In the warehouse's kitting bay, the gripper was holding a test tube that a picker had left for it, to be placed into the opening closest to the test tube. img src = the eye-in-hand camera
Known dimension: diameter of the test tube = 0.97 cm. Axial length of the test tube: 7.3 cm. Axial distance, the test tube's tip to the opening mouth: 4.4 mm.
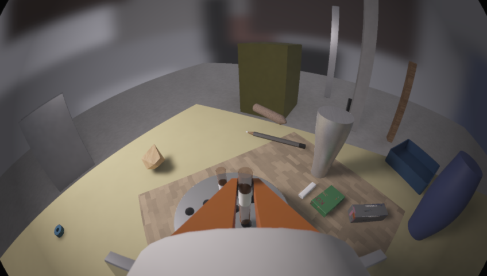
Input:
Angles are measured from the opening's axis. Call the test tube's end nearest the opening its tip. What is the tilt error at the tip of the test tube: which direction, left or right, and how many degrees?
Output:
Left, 2°
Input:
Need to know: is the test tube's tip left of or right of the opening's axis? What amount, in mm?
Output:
Left, 1.8 mm
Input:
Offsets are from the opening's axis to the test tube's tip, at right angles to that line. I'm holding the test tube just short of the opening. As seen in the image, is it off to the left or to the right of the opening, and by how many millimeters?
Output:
To the left, 1.8 mm
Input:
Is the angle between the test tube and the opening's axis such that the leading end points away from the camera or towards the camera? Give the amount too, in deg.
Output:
Away, 3°
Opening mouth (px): [246, 223]
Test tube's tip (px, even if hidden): [244, 220]
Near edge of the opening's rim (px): [246, 228]
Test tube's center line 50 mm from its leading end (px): [245, 192]
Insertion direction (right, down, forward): [0.03, 0.83, 0.56]
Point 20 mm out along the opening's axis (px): [246, 213]
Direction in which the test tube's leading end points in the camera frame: [0.00, 0.80, 0.60]
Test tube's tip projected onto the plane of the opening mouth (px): [244, 222]
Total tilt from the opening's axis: 3°
